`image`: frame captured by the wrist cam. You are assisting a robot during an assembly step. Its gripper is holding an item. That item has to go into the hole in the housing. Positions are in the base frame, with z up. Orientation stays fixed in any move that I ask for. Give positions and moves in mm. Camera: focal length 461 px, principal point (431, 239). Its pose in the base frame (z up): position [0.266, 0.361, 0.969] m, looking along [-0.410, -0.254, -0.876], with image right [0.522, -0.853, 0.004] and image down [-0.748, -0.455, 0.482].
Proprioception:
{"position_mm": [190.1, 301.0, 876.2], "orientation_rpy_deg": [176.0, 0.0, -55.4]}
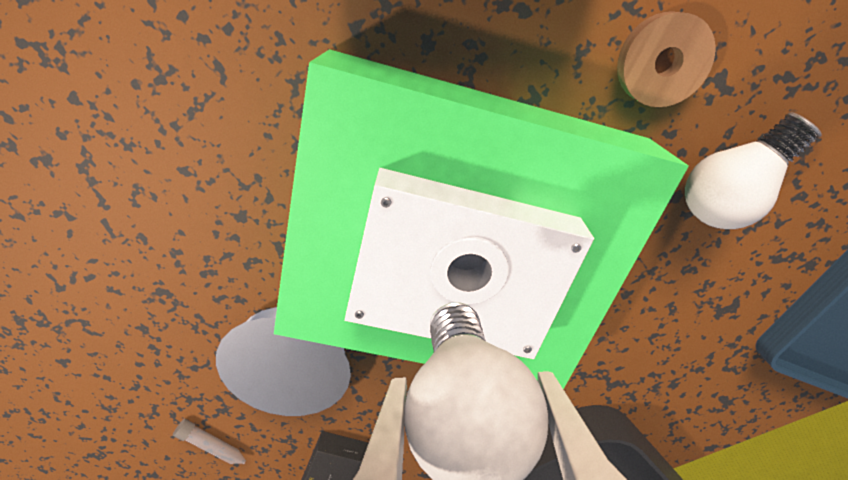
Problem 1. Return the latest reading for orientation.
[176.0, 0.0, -55.4]

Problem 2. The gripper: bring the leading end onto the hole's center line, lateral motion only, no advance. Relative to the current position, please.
[0.0, -9.6, 0.0]
